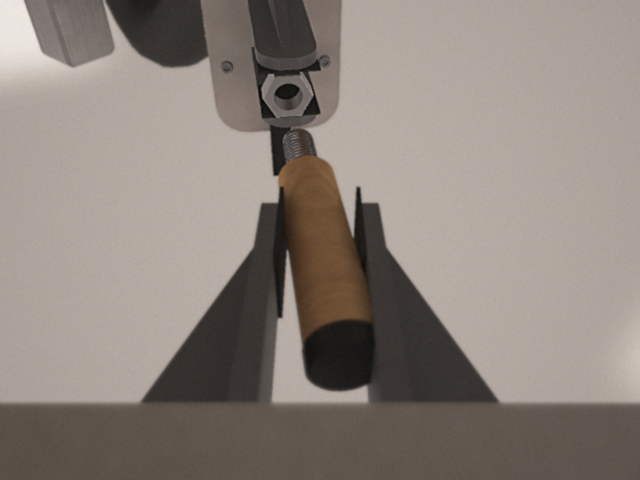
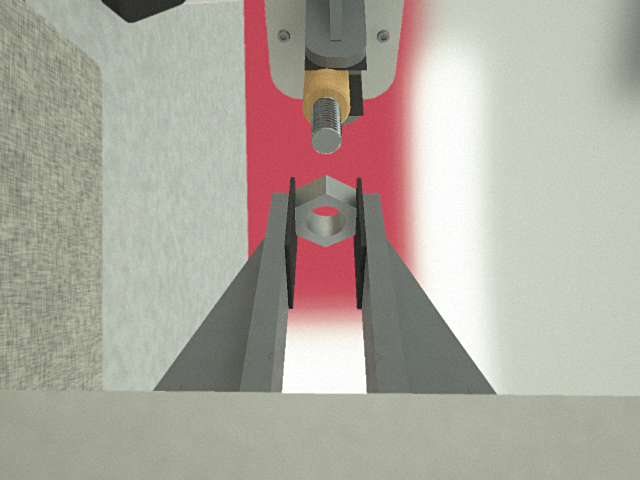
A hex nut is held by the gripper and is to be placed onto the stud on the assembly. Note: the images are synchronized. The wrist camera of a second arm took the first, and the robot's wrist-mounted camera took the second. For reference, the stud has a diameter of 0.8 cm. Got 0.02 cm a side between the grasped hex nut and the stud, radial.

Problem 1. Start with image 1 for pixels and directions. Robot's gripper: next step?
It's lined up and straight, so guide it straight on.

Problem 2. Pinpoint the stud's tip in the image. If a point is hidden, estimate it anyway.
(298, 141)

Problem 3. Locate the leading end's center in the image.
(288, 97)

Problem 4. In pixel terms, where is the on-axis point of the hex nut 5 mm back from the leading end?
(286, 89)

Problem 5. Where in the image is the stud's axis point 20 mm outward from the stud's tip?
(289, 104)

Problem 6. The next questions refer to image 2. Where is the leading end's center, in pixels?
(325, 201)

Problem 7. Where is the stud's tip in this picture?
(326, 141)

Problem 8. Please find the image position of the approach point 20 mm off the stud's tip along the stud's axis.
(325, 189)

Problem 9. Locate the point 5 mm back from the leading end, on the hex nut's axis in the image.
(325, 216)

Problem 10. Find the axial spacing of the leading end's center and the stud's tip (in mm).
25

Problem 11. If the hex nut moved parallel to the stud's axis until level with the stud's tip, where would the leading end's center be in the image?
(326, 141)

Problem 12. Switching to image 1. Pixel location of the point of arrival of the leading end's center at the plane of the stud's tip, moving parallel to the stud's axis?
(297, 141)
